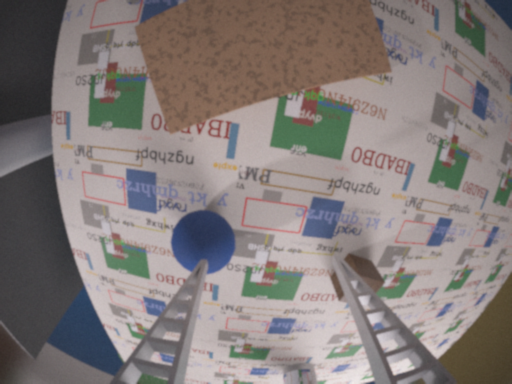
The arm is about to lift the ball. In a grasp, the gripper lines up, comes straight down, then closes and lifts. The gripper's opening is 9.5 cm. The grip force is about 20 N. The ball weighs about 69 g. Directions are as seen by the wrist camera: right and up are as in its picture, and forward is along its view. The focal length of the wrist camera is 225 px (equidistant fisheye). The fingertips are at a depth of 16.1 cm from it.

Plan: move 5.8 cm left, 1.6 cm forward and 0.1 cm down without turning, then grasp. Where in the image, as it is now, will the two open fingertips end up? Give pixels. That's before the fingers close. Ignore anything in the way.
[148, 254] and [256, 257]

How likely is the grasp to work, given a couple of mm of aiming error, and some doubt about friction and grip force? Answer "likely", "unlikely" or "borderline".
unlikely
